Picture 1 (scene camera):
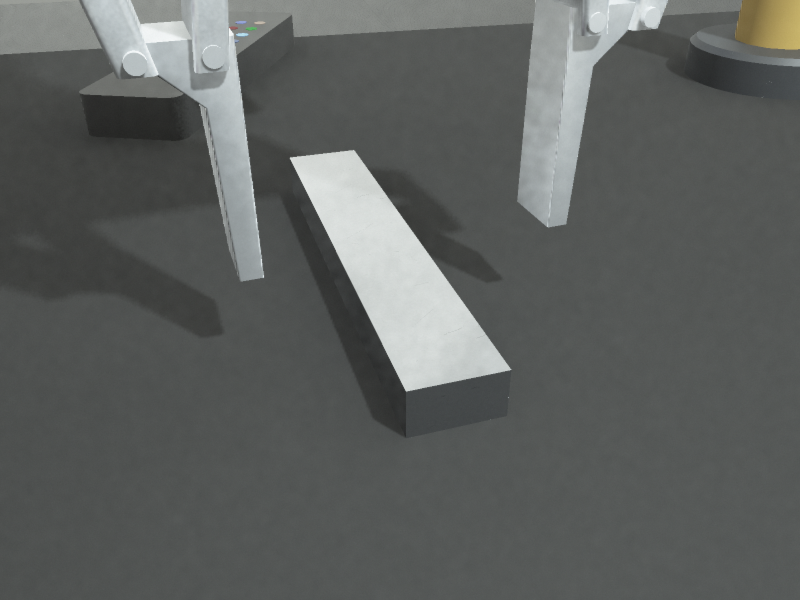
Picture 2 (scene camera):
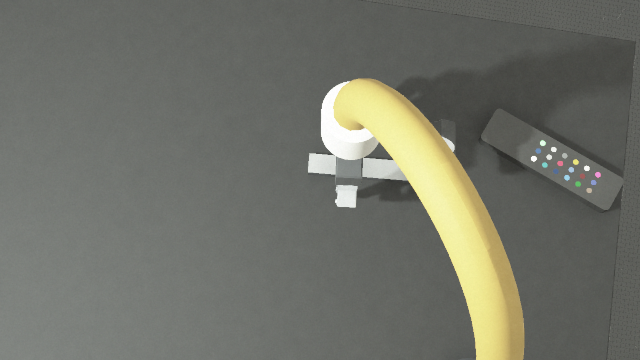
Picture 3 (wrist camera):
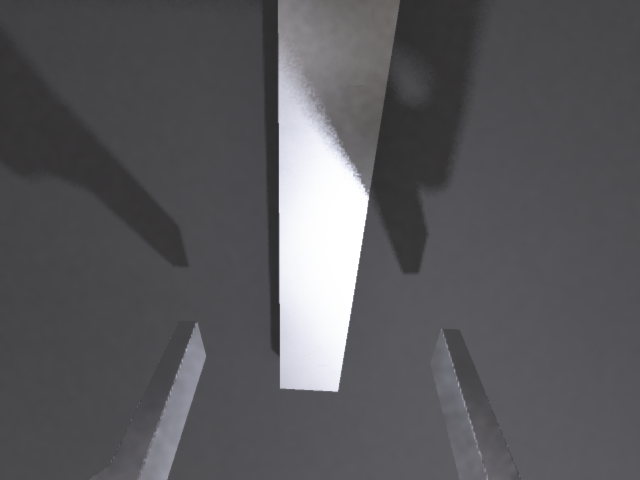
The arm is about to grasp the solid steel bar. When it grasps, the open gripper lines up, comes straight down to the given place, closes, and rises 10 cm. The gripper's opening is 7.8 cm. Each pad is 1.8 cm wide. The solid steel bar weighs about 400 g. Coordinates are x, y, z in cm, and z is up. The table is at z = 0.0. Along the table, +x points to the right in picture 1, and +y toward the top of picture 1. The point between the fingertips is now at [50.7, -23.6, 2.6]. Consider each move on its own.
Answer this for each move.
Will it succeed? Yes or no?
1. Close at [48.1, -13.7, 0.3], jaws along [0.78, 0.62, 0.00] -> No
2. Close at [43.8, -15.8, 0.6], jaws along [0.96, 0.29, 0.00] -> No
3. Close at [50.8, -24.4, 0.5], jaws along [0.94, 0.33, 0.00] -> Yes
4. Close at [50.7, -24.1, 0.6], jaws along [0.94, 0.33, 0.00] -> Yes
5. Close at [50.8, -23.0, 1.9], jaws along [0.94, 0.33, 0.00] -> No
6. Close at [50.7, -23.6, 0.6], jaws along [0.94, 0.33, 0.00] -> Yes
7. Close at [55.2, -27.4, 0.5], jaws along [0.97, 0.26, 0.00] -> No
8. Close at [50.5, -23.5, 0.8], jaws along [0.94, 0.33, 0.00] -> Yes
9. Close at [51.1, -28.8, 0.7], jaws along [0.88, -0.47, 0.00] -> No
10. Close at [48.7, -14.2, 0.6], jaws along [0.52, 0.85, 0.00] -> No
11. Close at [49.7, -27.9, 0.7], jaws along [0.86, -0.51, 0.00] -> No
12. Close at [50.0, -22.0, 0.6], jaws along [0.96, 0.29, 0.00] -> Yes
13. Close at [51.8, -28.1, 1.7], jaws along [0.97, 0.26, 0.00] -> No
